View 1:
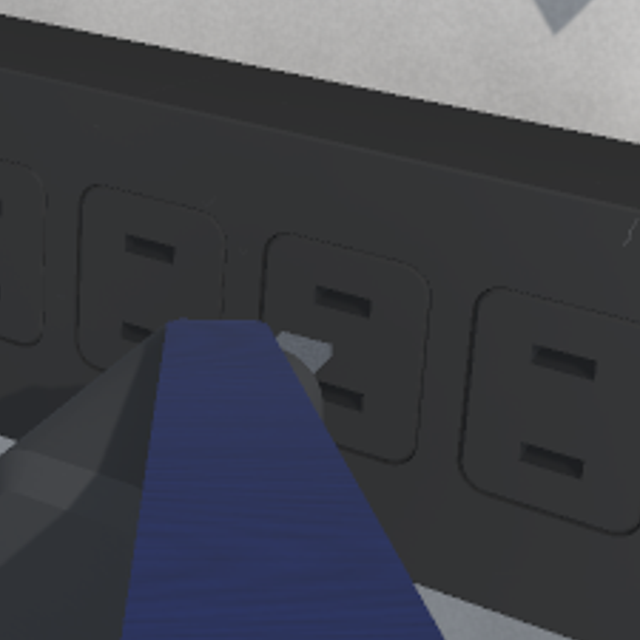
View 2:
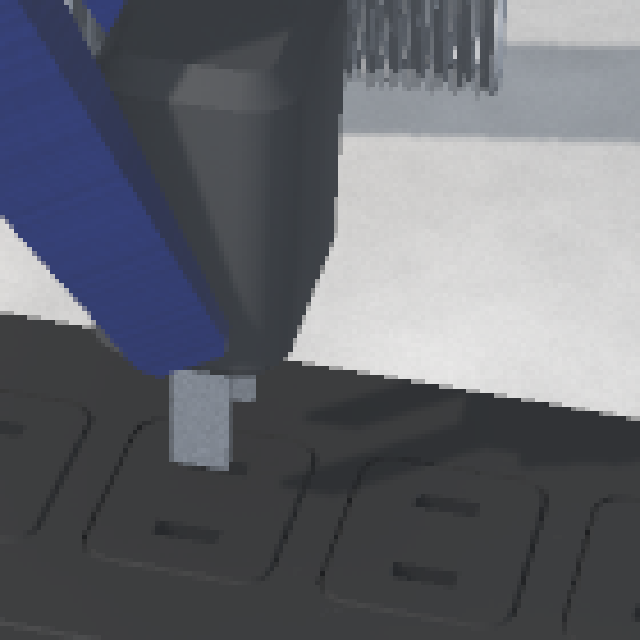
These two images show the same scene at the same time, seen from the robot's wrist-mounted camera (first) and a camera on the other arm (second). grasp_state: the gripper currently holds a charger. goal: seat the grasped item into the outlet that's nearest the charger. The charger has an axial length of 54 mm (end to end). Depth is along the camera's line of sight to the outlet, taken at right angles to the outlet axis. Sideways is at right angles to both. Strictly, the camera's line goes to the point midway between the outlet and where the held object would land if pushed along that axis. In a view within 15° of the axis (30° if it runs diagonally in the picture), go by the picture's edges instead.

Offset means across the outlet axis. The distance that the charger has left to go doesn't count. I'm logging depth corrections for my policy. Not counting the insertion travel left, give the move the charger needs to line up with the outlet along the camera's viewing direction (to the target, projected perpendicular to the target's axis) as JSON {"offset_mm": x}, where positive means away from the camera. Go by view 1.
{"offset_mm": -2}
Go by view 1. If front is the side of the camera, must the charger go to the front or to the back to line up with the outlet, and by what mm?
To the front, 2 mm.
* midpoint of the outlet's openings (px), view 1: (338, 348)
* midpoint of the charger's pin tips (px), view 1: (305, 390)
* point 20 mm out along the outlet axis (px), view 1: (270, 420)
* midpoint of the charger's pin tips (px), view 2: (214, 430)
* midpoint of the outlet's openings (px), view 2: (201, 498)
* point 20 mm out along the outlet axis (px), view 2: (203, 352)
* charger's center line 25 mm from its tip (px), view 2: (218, 240)
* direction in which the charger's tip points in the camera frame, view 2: [-0.03, 0.75, 0.66]
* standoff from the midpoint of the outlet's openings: 8 mm
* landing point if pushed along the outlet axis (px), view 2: (213, 487)
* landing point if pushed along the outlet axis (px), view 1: (331, 363)
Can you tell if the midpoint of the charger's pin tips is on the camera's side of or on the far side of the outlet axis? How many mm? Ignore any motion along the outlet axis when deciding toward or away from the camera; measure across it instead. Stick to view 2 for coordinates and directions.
2 mm to the far side
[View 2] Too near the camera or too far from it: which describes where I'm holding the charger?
Too far from it.
